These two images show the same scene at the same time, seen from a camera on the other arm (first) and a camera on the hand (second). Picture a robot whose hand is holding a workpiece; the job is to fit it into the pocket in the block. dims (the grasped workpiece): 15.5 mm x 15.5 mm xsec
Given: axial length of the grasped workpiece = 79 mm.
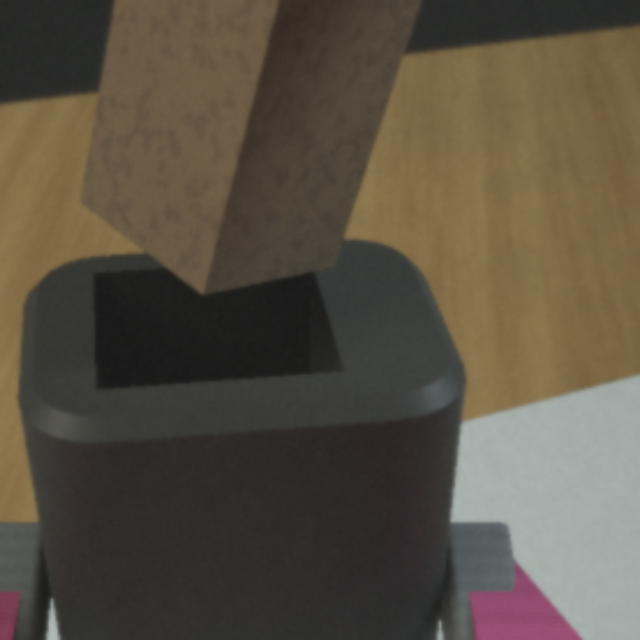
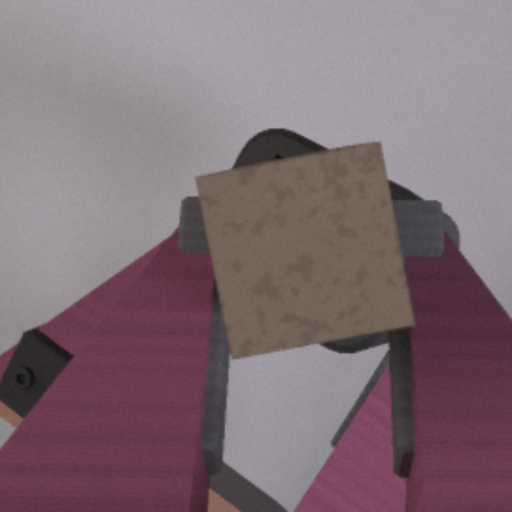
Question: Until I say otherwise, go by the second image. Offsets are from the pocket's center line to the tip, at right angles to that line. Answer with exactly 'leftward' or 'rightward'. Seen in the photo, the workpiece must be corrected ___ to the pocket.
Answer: leftward
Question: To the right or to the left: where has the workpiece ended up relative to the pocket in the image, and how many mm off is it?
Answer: To the right, 2.8 mm
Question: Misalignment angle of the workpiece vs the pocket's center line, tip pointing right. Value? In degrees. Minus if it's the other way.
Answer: -14
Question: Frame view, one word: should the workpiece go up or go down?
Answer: down
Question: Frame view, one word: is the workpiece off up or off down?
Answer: up
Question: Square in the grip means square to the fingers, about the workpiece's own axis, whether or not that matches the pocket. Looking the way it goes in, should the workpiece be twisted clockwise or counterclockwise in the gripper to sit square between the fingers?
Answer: It should be twisted clockwise in the gripper.
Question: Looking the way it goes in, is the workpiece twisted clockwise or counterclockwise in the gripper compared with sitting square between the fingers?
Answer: It's twisted counterclockwise in the gripper.
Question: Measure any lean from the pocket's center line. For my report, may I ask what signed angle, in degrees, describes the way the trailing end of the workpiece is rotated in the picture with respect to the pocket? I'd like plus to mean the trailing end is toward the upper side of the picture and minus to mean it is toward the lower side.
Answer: -8°
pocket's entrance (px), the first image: (211, 319)
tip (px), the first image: (208, 236)
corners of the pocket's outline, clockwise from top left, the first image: (93, 272), (310, 257), (344, 371), (95, 390)
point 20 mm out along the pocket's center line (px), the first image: (199, 70)
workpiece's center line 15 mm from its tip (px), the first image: (254, 54)
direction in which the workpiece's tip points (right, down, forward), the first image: [-0.25, 0.72, 0.64]
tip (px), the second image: (308, 202)
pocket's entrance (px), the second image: (299, 232)
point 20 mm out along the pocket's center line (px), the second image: (264, 224)
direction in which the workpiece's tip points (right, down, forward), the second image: [0.01, -0.09, 1.00]
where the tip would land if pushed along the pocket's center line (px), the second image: (316, 205)
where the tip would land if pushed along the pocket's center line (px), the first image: (211, 289)
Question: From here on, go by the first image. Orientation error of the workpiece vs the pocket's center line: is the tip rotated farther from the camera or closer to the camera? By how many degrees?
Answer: 0 degrees
